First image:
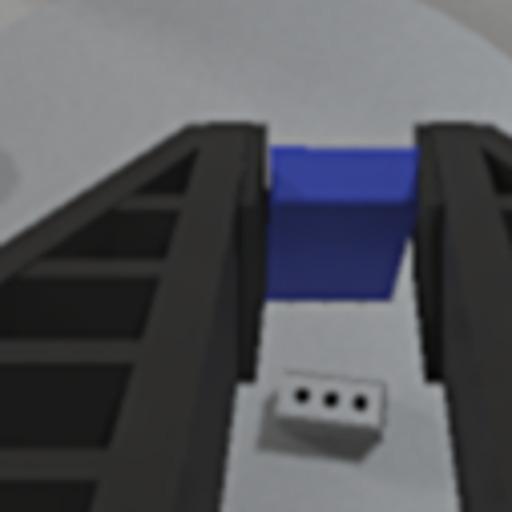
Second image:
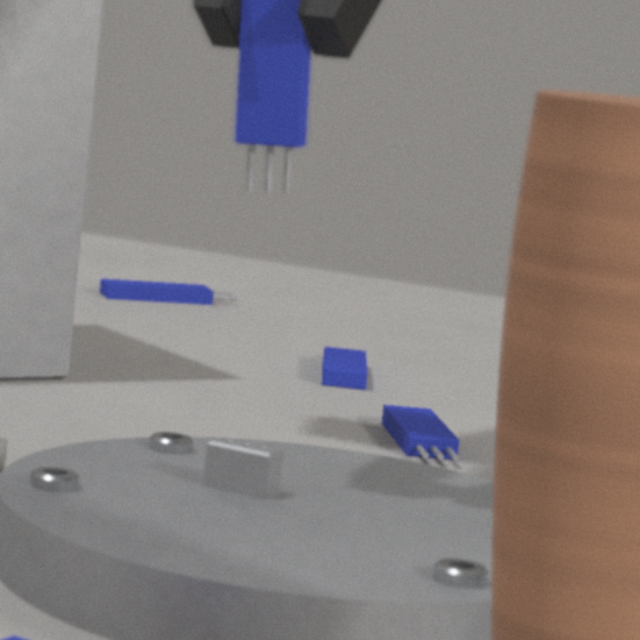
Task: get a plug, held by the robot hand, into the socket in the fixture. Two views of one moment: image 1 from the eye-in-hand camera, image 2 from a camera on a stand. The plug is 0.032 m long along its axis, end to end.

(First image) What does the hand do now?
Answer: Tilt the plug's top 3° left, pivoting on its tip. Turn it 7° clockwise, as seen from its top. Shift the plug 1.1 mm down in the image. Then slide it straight in.
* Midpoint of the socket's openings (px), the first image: [331, 399]
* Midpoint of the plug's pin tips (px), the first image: [325, 297]
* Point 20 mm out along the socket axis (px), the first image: [327, 352]
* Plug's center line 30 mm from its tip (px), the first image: [343, 184]
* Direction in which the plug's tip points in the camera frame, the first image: [-0.04, 0.38, 0.92]
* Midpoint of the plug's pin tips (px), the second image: [267, 192]
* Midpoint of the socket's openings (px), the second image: [245, 444]
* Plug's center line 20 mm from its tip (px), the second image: [275, 38]
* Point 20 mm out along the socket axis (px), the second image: [260, 296]
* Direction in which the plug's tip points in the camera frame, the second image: [-0.05, 1.00, 0.09]
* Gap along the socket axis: 33.8 mm
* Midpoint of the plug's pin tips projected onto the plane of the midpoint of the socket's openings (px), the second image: [242, 446]
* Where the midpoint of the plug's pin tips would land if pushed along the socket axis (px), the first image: [332, 386]
